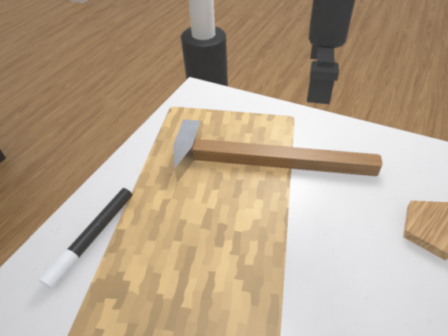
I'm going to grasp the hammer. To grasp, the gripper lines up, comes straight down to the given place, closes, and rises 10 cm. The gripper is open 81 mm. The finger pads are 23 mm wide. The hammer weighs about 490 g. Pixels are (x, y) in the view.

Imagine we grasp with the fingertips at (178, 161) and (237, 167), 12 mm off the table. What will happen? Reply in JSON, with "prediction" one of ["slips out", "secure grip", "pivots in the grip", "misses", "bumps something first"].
{"prediction": "bumps something first"}
